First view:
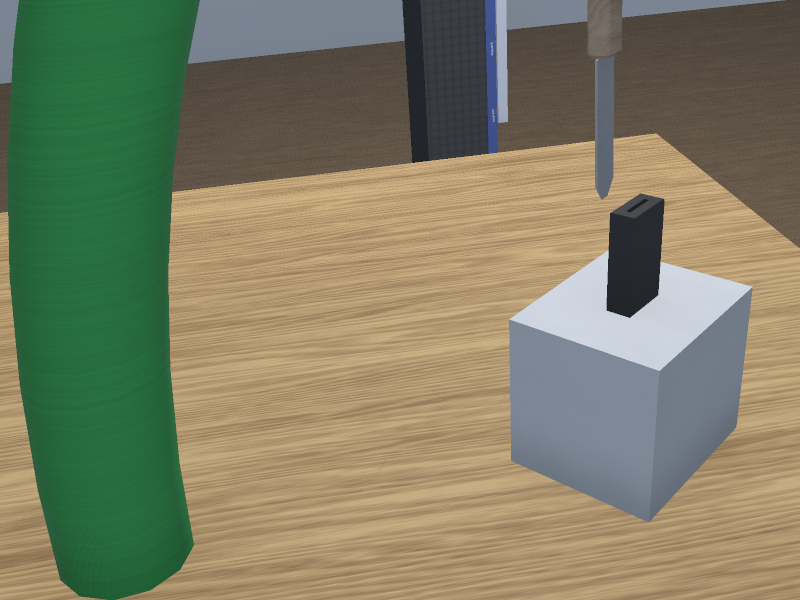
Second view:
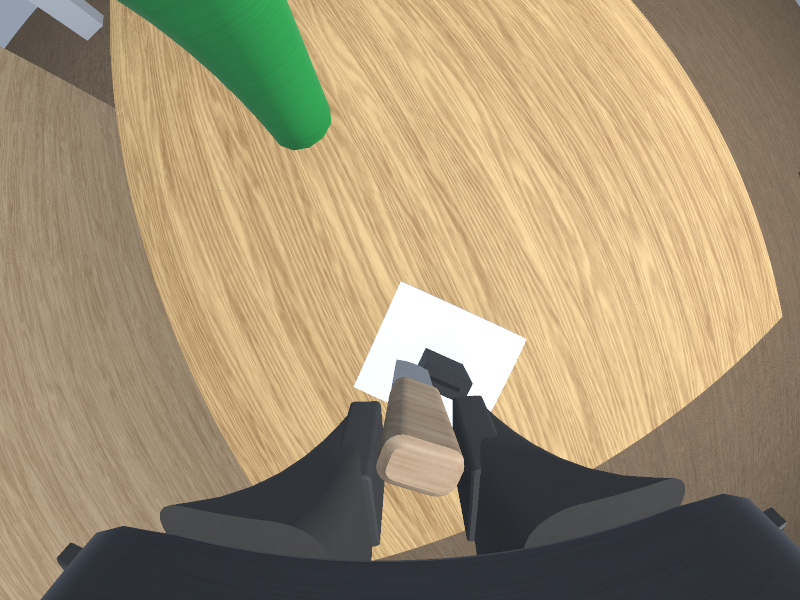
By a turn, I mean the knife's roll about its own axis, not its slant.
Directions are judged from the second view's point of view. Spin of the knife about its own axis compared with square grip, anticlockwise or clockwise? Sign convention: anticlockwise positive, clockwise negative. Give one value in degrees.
-22.8
